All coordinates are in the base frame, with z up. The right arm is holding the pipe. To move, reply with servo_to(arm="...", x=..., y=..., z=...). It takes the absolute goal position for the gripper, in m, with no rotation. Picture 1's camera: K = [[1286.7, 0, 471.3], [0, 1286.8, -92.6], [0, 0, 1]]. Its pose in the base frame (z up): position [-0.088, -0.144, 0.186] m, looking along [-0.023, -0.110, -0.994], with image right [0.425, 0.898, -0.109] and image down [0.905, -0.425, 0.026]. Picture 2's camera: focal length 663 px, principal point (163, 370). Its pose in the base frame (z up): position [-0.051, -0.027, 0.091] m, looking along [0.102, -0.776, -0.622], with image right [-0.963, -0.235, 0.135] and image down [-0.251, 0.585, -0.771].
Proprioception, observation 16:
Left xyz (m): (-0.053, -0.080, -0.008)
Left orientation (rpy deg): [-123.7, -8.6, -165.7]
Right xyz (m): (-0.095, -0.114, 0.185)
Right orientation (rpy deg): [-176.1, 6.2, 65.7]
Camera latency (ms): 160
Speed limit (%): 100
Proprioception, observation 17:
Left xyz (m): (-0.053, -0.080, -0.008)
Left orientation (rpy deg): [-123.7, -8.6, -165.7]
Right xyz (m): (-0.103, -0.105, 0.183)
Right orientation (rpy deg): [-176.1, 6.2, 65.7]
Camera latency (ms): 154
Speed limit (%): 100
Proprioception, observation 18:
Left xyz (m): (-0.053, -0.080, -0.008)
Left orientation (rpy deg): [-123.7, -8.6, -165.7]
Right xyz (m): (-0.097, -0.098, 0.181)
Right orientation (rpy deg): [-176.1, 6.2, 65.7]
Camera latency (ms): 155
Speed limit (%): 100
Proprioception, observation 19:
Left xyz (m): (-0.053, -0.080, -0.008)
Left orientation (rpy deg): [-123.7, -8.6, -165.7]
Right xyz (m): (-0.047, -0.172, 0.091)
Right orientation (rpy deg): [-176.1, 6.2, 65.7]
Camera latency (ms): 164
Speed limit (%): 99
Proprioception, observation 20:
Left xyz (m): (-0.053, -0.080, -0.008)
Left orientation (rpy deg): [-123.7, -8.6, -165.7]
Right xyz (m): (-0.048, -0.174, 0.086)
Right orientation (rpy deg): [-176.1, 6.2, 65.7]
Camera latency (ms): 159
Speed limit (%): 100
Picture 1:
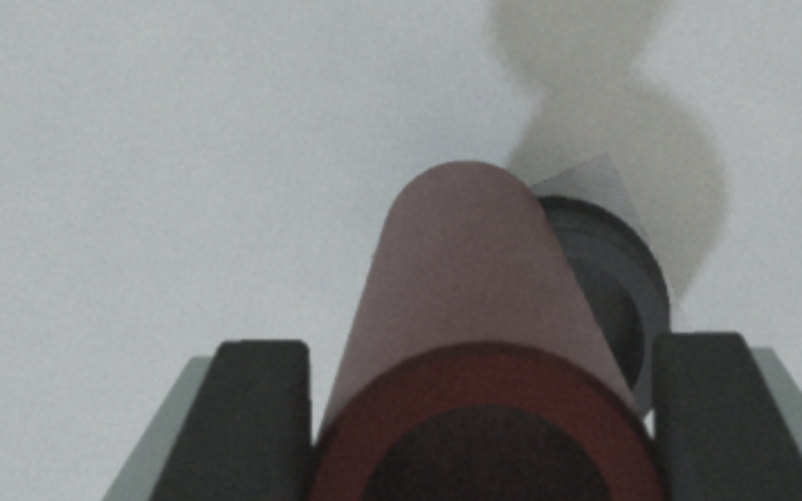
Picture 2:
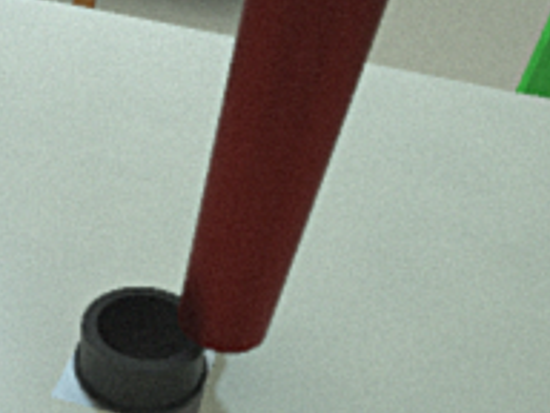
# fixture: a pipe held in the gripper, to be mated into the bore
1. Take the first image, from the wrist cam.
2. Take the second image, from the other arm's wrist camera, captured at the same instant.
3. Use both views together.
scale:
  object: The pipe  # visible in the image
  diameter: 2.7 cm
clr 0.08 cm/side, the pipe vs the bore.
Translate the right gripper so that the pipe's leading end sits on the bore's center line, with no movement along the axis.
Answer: servo_to(arm="right", x=-0.027, y=-0.168, z=0.085)
